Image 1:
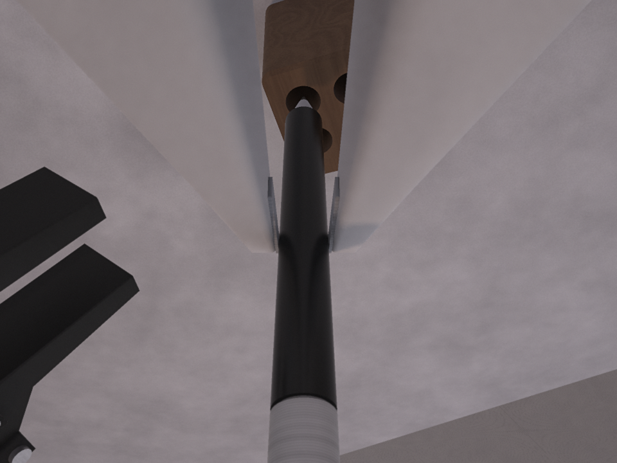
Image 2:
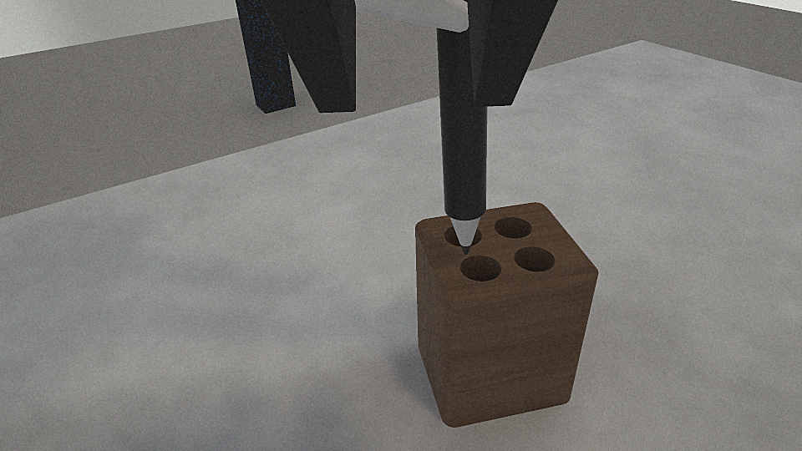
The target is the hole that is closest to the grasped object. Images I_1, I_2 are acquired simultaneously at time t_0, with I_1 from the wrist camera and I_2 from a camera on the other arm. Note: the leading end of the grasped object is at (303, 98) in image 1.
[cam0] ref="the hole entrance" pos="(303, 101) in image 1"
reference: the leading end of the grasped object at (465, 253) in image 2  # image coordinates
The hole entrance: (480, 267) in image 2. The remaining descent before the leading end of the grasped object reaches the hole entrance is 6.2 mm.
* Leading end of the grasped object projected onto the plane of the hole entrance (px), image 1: (303, 90)
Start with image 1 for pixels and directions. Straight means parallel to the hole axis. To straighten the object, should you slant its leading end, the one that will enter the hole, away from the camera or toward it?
toward
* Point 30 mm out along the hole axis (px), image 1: (305, 145)
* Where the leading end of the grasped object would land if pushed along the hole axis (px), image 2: (465, 267)
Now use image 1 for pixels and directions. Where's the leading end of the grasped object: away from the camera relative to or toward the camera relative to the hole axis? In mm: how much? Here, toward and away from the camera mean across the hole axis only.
Toward, 5 mm
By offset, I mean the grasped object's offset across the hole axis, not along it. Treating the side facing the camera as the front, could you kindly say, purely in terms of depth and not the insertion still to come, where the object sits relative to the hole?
In front of it
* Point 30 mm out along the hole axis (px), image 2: (485, 193)
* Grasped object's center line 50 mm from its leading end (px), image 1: (303, 175)
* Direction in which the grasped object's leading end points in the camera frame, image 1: [0.00, -0.67, 0.74]
